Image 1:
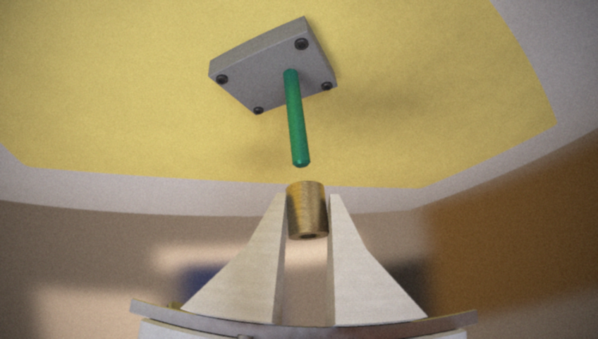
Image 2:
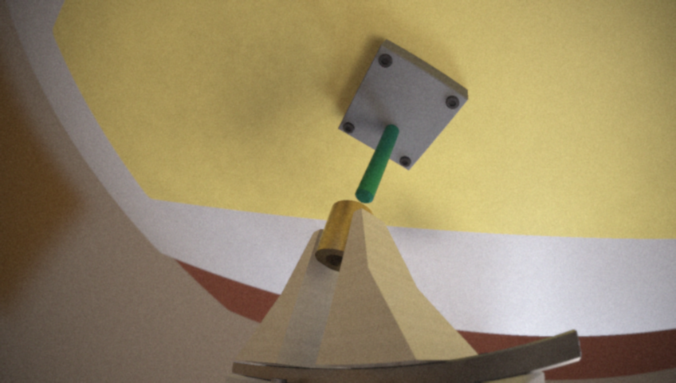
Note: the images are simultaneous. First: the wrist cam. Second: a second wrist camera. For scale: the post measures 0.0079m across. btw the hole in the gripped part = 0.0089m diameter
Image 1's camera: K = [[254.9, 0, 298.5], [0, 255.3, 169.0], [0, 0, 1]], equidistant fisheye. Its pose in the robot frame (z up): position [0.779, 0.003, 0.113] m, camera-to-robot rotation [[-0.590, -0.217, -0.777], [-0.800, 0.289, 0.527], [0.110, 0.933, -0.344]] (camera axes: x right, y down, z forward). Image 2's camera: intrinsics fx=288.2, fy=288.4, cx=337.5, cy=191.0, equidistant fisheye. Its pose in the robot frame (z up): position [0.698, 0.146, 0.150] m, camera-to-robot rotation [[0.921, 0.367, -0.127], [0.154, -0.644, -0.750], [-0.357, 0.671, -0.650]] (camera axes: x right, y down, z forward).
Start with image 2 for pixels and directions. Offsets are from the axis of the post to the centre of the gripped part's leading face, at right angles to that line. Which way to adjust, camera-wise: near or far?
Far.
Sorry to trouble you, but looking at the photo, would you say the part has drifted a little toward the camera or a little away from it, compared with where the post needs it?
toward
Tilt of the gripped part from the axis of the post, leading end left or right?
left
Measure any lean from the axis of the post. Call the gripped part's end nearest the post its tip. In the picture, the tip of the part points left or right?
left
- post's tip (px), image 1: (301, 165)
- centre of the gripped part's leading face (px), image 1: (304, 188)
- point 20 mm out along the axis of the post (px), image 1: (307, 211)
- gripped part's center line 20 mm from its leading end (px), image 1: (309, 234)
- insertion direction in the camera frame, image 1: [-0.11, -0.93, 0.34]
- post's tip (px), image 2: (363, 198)
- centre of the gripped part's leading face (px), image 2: (352, 213)
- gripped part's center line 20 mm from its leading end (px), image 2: (338, 259)
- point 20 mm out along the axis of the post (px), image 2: (346, 237)
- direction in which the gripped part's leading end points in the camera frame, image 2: [0.26, -0.73, 0.63]
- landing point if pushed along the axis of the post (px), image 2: (360, 195)
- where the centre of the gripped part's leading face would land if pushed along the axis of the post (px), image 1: (302, 166)
